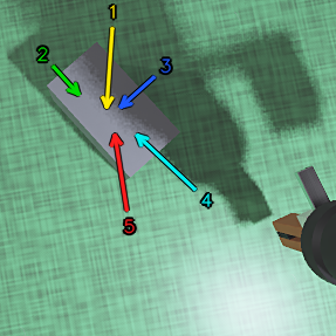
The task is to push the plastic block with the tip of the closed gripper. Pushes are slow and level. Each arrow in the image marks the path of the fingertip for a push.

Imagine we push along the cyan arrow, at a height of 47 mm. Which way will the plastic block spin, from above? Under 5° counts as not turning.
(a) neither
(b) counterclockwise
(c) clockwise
a
